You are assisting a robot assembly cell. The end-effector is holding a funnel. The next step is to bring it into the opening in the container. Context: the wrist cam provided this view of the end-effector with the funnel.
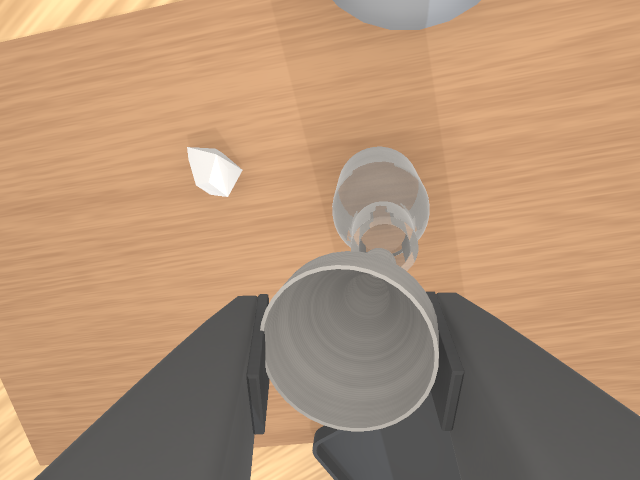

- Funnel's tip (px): [379, 264]
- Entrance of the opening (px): [384, 248]
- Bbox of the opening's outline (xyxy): [358, 224, 410, 272]
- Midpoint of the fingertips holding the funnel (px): [346, 320]
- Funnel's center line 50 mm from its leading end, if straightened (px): [385, 346]
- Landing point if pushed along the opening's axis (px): [378, 248]
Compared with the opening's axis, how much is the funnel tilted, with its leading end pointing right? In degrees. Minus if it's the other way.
+7.5
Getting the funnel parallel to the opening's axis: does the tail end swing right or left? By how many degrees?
Right, 7.5°
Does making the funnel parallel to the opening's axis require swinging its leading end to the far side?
No
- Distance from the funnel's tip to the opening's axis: 2.1 mm
